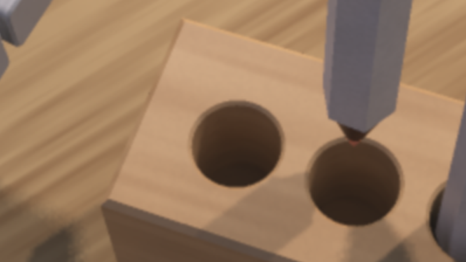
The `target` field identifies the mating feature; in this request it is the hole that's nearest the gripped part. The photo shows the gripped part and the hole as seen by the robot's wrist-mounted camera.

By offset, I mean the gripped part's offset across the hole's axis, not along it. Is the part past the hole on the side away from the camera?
Yes
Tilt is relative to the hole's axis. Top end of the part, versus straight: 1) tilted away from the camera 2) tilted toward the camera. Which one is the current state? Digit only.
1
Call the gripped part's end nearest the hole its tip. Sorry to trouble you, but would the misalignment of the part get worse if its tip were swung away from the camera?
No
